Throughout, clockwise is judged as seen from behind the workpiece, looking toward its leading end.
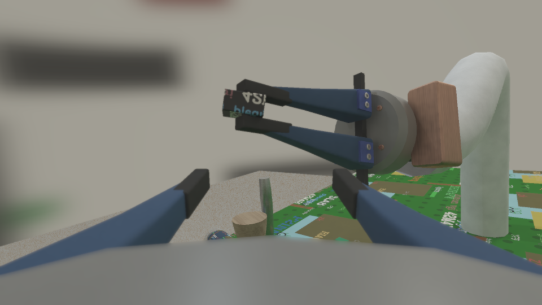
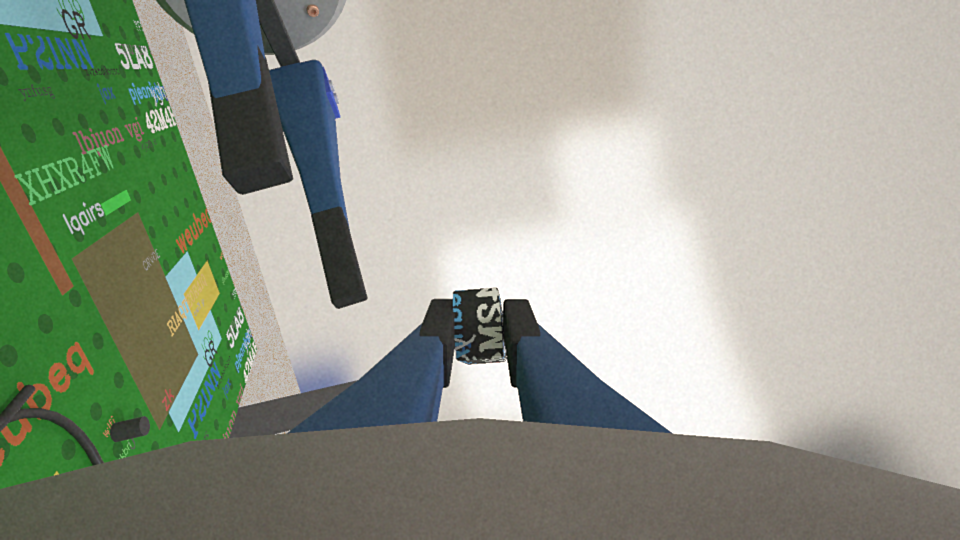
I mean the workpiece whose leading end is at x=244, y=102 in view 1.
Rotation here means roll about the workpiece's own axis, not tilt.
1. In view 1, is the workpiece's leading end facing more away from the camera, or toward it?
toward

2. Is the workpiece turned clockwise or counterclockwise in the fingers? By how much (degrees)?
counterclockwise, 5°
